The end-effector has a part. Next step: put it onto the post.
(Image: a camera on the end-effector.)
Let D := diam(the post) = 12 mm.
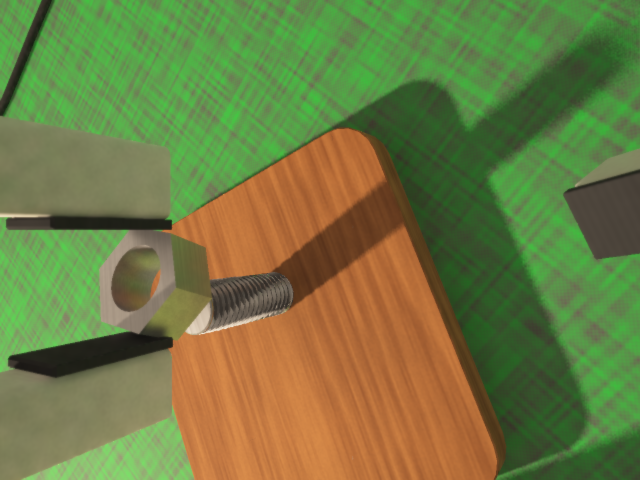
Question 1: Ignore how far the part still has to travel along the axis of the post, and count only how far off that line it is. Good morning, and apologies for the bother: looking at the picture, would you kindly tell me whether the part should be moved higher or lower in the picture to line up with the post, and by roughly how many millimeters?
Lower, by 4.8 mm
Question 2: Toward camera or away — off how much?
2.6 mm toward the camera.
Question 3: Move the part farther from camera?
Yes
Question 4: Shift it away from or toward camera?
Away
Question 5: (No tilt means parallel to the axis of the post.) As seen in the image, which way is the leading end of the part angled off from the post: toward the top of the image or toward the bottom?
bottom
